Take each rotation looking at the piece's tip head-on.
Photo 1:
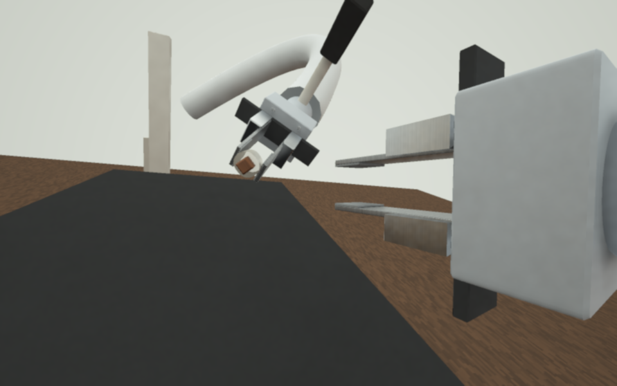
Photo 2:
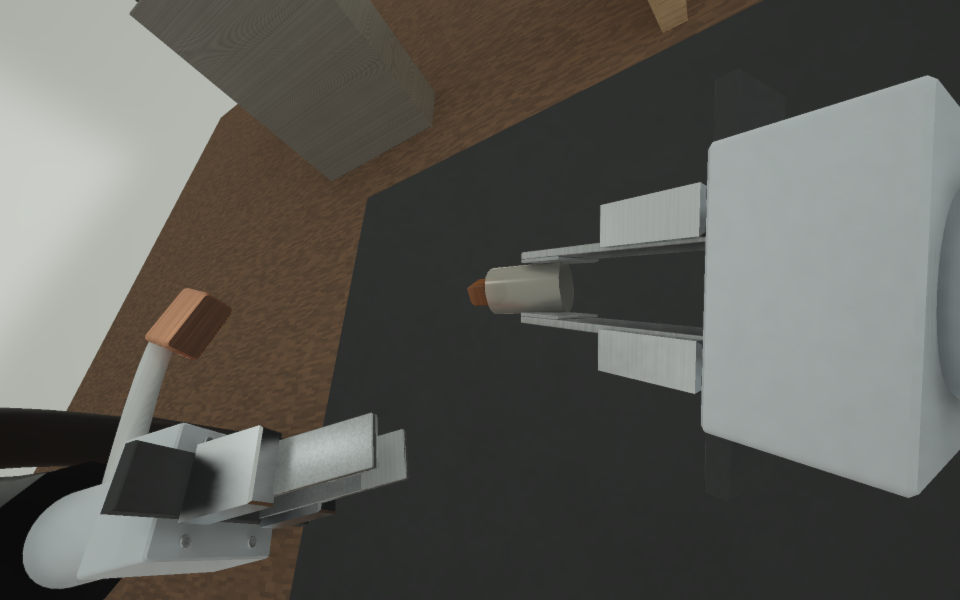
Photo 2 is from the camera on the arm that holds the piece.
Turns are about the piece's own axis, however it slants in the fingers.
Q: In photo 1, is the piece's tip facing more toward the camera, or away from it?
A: Toward
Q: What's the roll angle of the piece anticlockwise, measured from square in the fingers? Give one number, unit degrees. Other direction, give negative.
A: -22
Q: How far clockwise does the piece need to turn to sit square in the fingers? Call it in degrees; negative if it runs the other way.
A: -22
